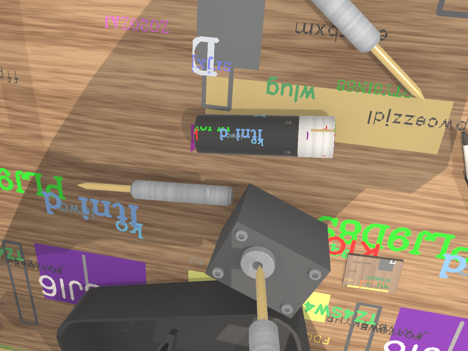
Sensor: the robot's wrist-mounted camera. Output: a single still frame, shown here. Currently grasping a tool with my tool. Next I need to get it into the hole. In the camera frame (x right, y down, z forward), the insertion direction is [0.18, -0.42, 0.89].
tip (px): (259, 265)
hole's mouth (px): (257, 265)
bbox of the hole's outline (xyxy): [252, 261, 262, 270]
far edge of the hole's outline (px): (256, 269)
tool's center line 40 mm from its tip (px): (263, 332)
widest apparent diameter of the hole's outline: 11 px
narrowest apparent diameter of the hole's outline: 8 px
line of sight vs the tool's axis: 39.6°
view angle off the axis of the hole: 38.8°
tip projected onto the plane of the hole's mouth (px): (260, 261)
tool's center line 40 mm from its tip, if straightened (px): (247, 330)
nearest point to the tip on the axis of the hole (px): (256, 270)
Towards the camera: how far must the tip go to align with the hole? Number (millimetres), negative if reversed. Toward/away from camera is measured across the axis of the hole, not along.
-3
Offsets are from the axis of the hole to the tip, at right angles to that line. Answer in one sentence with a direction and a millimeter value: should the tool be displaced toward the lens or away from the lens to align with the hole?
It should be displaced 3 mm away from the lens.
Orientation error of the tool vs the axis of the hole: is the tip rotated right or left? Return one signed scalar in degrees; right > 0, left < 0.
-9.0
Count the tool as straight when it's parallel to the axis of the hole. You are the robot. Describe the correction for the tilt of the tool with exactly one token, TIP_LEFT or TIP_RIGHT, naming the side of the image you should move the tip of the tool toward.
TIP_RIGHT
